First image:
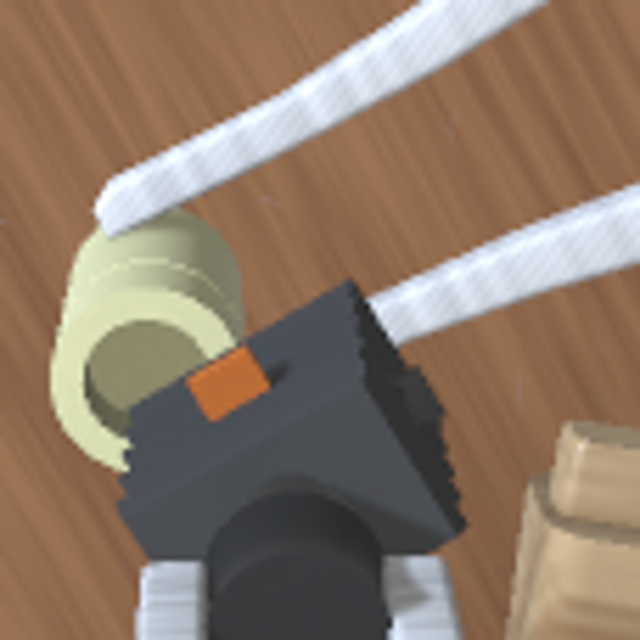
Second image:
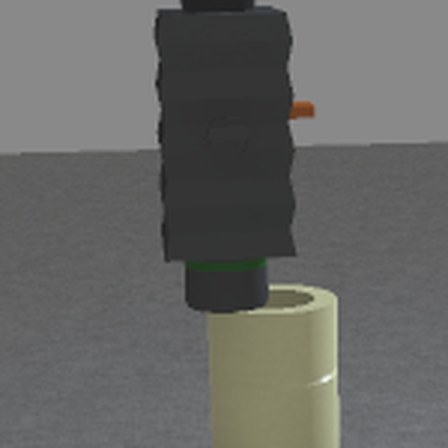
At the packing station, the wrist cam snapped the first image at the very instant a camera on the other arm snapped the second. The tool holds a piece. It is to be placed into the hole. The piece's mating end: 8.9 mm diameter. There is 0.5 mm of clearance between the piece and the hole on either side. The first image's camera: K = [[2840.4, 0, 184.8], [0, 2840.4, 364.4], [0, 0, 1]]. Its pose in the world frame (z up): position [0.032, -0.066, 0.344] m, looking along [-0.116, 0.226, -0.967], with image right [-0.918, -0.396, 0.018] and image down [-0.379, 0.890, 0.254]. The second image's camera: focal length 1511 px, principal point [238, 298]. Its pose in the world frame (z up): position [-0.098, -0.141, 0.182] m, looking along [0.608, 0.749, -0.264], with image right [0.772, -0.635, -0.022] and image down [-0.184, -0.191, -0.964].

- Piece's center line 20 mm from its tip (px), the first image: [288, 475]
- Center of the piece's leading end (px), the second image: [227, 304]
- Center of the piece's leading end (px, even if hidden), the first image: [283, 391]
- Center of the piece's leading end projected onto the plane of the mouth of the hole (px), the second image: [227, 319]
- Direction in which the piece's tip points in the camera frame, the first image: [0.01, -0.28, 0.96]
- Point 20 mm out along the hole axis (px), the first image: [139, 463]
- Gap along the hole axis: 2 mm
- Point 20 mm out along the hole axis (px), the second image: [267, 122]
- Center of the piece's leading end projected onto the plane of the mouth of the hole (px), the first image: [282, 385]
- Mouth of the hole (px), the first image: [147, 381]
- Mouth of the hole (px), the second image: [271, 298]
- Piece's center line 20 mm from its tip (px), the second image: [221, 117]
